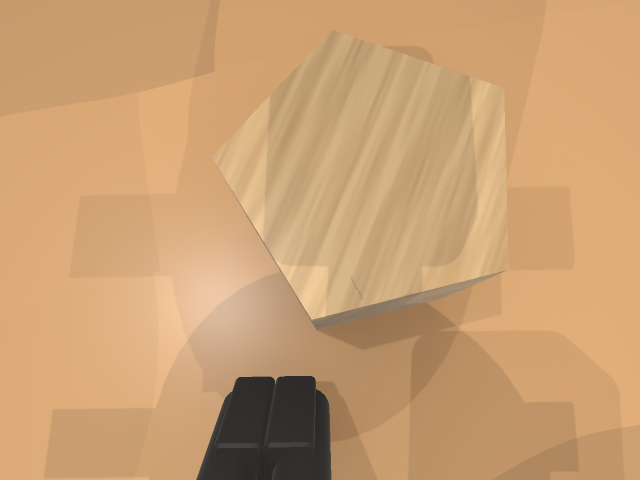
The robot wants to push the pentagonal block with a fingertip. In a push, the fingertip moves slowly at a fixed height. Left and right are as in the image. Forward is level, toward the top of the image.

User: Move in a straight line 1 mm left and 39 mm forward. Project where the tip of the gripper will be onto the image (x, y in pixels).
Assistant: (278, 242)

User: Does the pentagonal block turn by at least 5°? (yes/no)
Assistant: yes
